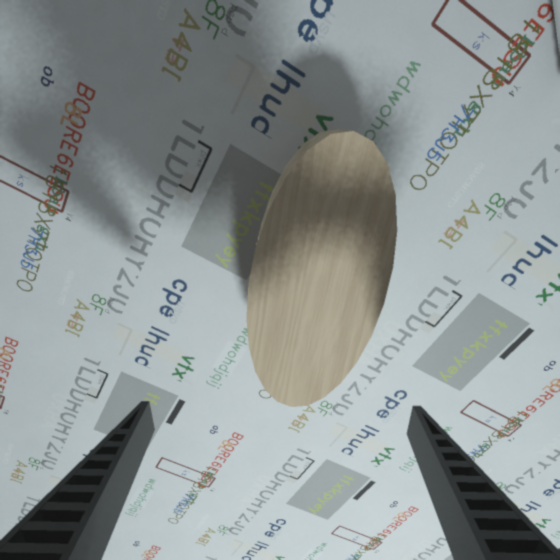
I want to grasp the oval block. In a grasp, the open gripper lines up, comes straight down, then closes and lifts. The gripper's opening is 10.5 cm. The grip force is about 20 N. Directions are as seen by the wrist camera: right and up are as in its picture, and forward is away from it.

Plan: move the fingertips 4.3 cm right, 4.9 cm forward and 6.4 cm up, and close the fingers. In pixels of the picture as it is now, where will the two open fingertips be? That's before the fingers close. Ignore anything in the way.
(262, 265) and (454, 267)

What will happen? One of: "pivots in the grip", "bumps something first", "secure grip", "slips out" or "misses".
bumps something first
